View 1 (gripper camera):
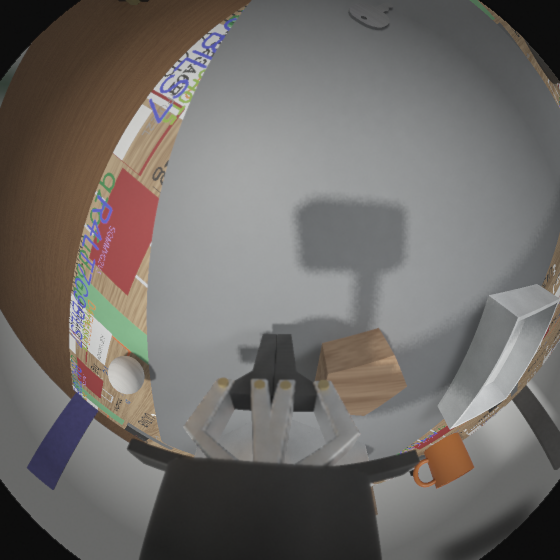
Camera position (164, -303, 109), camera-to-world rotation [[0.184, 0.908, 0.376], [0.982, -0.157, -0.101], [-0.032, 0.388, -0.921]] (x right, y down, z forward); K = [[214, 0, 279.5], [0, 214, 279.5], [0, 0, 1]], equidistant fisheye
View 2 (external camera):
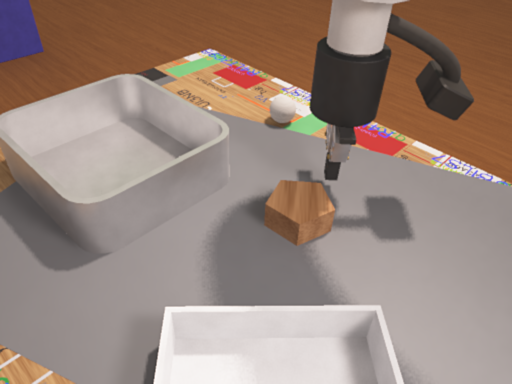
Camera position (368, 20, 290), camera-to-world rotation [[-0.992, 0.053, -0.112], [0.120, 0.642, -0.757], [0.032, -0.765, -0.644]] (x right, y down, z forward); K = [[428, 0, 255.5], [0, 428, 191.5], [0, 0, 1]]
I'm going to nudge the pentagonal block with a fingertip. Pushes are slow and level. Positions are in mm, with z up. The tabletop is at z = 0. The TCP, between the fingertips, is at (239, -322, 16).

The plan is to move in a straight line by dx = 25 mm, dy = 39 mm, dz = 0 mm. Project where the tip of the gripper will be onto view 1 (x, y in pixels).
(347, 362)

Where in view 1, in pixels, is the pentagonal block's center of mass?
(358, 376)

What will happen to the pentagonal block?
It slides, and turns clockwise by about 15° (seen from above).

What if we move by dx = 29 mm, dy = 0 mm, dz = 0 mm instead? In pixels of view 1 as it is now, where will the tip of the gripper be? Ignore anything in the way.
(285, 375)
